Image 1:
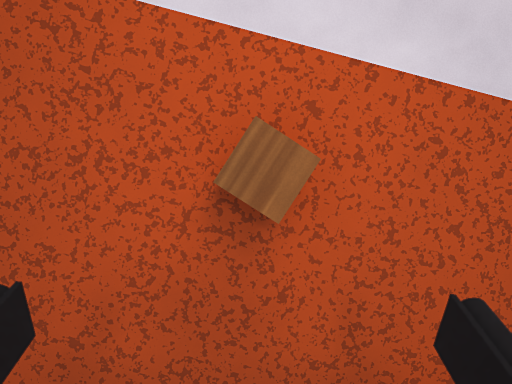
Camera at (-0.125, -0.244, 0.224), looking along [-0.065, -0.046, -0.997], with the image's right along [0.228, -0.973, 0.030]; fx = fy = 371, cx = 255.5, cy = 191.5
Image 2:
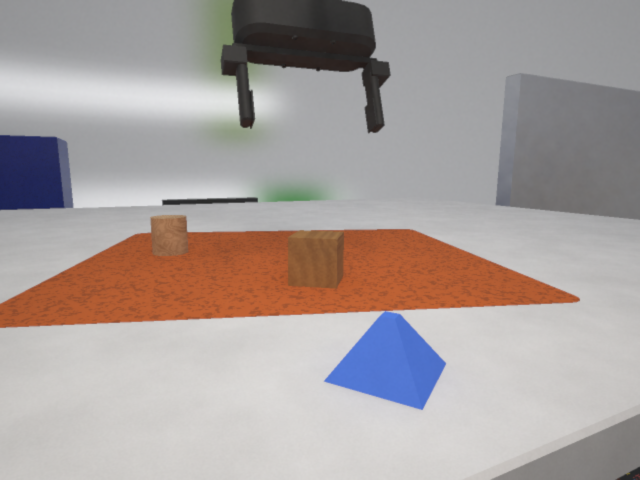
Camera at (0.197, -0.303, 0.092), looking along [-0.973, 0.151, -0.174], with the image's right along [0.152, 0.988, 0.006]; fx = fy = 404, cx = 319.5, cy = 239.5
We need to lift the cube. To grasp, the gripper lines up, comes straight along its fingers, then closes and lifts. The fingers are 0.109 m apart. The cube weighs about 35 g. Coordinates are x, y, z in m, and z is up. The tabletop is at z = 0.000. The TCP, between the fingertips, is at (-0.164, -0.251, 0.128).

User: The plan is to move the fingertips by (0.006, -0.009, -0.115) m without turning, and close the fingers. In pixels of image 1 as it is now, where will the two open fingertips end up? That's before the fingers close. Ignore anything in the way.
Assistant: (164, 223) and (354, 230)

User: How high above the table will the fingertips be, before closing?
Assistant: 0.013 m

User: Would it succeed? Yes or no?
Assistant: No

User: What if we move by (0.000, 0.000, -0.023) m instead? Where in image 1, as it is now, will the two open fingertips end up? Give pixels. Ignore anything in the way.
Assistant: (70, 281) and (404, 291)
